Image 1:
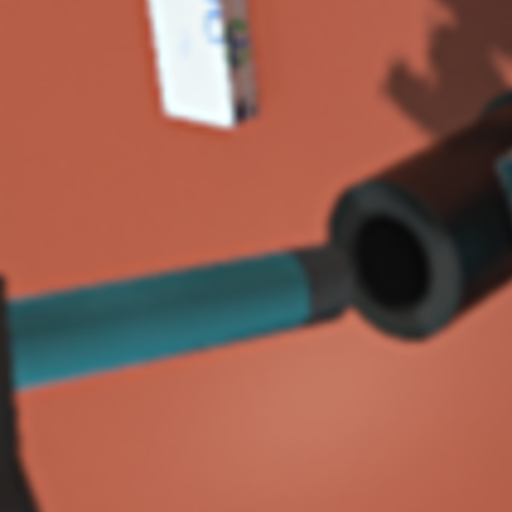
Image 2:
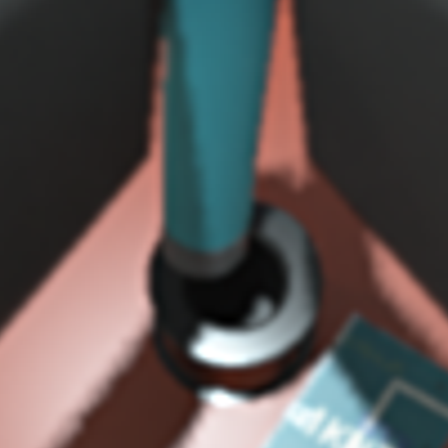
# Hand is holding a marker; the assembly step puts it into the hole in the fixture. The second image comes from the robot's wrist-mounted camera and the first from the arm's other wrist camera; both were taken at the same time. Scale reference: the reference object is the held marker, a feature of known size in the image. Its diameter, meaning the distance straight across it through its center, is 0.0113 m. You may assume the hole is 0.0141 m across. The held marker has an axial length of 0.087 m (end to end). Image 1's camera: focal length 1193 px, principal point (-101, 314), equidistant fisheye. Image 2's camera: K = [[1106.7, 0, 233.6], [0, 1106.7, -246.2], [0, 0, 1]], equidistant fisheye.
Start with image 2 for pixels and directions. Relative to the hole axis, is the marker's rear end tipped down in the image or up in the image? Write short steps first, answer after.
Leading end at (202, 242)
50 mm back along its center line: (221, 10)
If it were straight, that would be at (191, 122)
The difference has a component of 118.2 px up in the image
At about 9.67 px/mm, that's 118.2 / 9.67 = 12.2 mm
Its rear end leans asin(12.2 / 50) = 14° that way, so its leading end points down in the image
Answer: up

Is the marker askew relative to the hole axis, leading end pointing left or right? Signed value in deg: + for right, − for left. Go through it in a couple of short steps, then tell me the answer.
Leading end at (202, 242)
50 mm back along its center line: (221, 10)
If it were straight, that would be at (191, 122)
The difference has a component of 28.3 px right
At about 10.57 px/mm, that's 28.3 / 10.57 = 2.7 mm
Its rear end leans asin(2.7 / 50) = 3° that way, so its leading end points left
Answer: -3

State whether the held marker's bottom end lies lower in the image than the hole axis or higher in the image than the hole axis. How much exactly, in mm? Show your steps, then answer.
Leading end at (202, 242), hole at (234, 279)
Gap along the axis ≈ 6.1 mm
Pushed straight in, it lands at (203, 251)
Its miss has a component of 27.0 px up in the image
Scale that way ≈ 6.91 px/mm
Offset = 27.0 / 6.91 = 3.9 mm
Answer: higher, 3.9 mm

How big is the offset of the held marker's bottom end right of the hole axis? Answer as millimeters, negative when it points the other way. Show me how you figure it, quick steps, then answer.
Leading end at (202, 242), hole at (234, 279)
Gap along the axis ≈ 6.1 mm
Pushed straight in, it lands at (203, 251)
Its miss has a component of 31.3 px left
Scale that way ≈ 7.31 px/mm
Offset = 31.3 / 7.31 = 4.3 mm
Answer: -4.3
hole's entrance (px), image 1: (388, 263)
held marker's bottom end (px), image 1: (332, 281)
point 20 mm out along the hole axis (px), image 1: (296, 317)
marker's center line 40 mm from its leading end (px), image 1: (84, 331)
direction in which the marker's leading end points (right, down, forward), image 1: [0.94, -0.17, 0.30]
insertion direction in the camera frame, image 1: [0.84, -0.38, 0.40]
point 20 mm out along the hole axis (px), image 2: (235, 248)
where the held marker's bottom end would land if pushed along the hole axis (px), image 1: (359, 265)
